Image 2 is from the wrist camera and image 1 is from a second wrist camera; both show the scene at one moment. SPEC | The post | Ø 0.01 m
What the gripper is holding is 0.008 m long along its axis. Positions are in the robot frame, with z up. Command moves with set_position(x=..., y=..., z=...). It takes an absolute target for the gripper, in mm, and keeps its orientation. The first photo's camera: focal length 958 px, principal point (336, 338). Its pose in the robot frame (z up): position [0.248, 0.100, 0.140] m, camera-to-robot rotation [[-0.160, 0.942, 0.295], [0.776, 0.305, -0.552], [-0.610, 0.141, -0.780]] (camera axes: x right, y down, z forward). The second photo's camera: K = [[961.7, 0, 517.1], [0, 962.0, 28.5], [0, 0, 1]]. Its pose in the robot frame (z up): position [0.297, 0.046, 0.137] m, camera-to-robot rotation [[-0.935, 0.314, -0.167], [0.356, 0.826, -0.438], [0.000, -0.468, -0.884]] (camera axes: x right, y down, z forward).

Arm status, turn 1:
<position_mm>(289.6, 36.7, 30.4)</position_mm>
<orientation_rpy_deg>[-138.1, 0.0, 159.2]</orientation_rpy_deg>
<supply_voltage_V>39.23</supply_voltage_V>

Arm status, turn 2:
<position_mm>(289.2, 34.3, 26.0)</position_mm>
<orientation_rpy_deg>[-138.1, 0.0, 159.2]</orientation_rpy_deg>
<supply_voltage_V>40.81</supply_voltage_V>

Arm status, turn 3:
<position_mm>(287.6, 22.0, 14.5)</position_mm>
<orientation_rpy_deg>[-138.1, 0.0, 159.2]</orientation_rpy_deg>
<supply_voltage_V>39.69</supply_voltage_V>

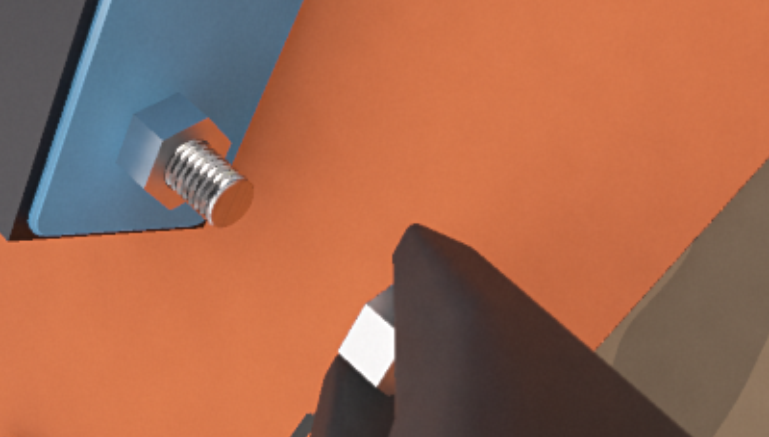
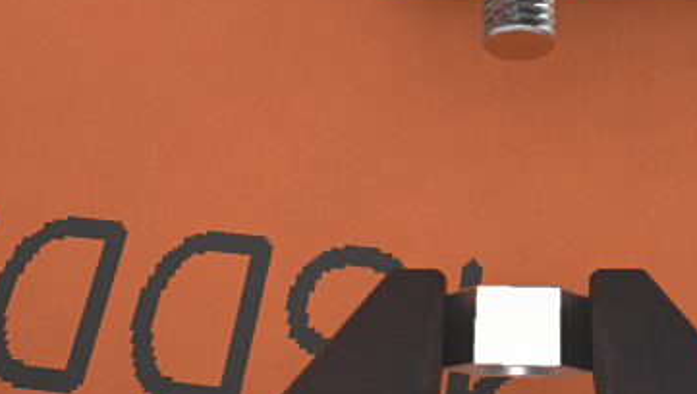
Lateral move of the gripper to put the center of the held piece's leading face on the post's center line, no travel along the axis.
set_position(x=287.6, y=22.0, z=18.9)

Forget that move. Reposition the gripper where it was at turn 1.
set_position(x=289.6, y=36.7, z=30.4)

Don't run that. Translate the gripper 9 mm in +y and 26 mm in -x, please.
set_position(x=261.6, y=31.0, z=14.5)
